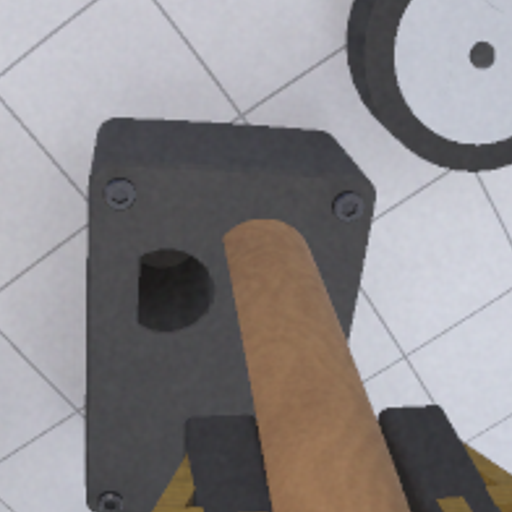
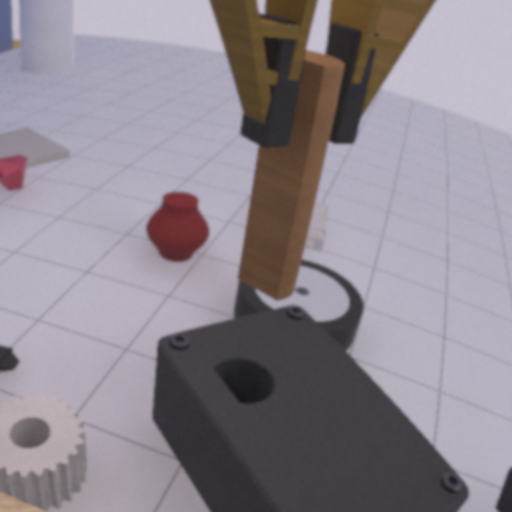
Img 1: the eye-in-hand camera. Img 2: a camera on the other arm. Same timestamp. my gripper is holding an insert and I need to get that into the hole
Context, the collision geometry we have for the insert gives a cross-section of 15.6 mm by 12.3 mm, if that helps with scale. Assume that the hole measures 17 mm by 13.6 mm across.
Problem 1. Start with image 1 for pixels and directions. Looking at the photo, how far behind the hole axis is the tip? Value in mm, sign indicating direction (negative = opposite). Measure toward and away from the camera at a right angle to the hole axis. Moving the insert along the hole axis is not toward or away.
-10.9

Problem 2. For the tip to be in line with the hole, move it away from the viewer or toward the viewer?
away
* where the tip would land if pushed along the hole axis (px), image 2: x=254, y=335
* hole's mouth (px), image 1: x=166, y=292

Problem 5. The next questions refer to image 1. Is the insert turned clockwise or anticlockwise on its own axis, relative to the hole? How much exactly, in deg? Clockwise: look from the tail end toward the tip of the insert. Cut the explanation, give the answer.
anticlockwise, 21°

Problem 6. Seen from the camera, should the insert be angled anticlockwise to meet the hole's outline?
No
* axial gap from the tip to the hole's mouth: 18.0 mm
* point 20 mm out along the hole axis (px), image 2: x=256, y=318
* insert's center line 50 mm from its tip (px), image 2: x=300, y=105
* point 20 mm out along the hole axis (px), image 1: x=171, y=350

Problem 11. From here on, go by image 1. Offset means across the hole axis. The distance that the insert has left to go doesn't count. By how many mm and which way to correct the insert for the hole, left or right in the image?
16.5 mm left

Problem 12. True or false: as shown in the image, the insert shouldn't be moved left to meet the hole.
False
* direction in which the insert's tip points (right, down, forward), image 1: [-0.01, -0.54, 0.84]
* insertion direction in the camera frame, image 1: [-0.03, -0.52, 0.85]
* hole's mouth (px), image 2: x=243, y=379
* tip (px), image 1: x=261, y=265
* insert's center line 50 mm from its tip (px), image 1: x=319, y=486
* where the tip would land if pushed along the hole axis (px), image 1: x=246, y=221
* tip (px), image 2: x=266, y=283
